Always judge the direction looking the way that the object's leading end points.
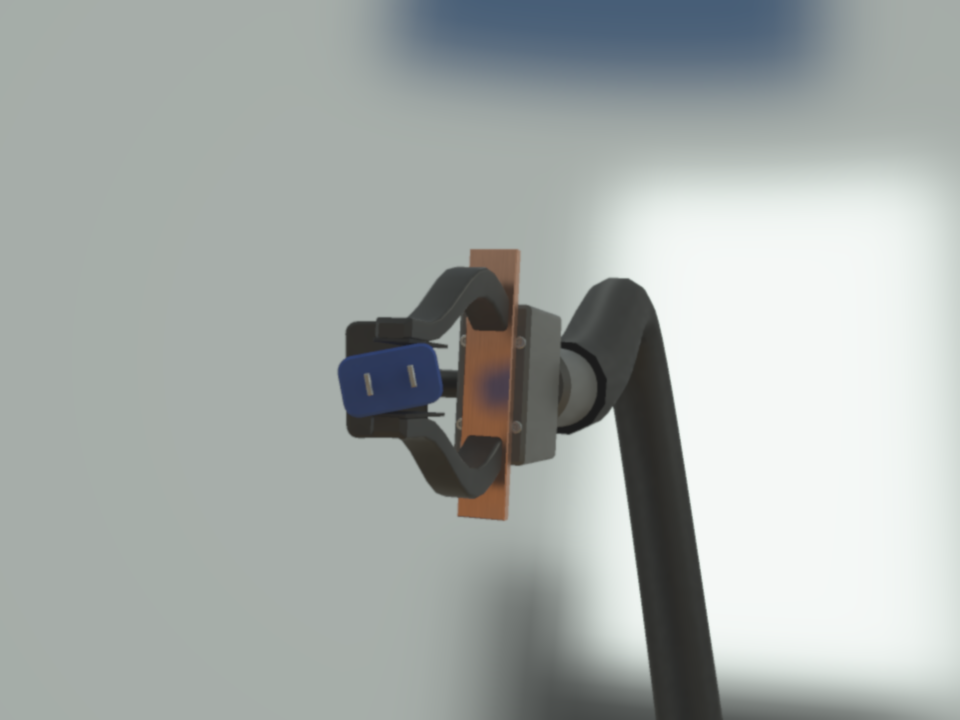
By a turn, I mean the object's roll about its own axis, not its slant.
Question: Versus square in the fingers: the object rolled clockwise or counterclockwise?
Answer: Clockwise
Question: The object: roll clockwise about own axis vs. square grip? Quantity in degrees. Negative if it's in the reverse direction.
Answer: 14
